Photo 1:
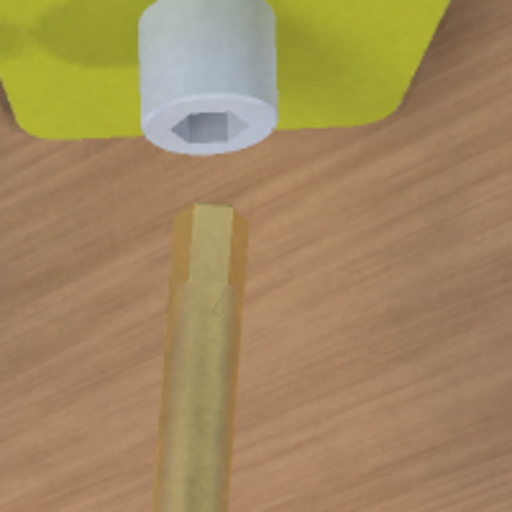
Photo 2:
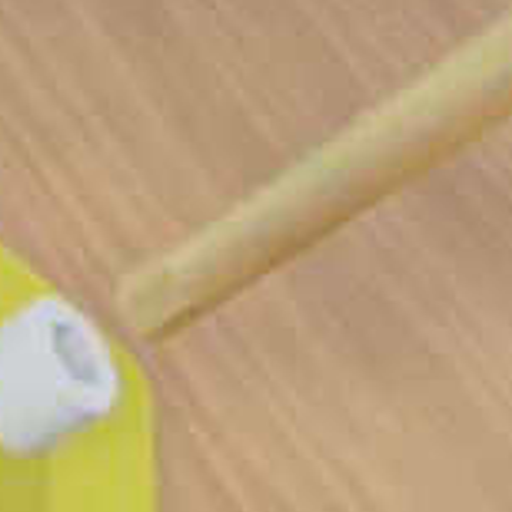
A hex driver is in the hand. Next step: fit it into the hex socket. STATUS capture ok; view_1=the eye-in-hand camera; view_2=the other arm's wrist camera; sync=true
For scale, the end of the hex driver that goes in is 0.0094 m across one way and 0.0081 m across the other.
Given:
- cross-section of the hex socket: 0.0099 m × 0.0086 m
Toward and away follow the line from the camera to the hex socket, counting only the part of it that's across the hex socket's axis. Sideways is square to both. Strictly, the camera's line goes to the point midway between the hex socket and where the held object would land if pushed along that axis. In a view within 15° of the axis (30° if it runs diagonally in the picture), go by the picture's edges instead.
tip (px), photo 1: (212, 216)
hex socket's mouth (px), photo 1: (209, 128)
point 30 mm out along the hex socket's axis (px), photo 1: (218, 373)
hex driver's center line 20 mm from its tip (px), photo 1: (200, 374)
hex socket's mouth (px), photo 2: (75, 353)
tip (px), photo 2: (138, 312)
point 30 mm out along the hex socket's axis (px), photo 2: (263, 234)
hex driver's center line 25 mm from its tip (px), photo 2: (287, 212)
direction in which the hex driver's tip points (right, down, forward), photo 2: [-0.68, 0.34, 0.65]
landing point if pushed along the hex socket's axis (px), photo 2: (74, 353)
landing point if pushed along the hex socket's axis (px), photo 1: (209, 127)

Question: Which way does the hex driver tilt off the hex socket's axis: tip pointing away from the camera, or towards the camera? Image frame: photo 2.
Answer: away
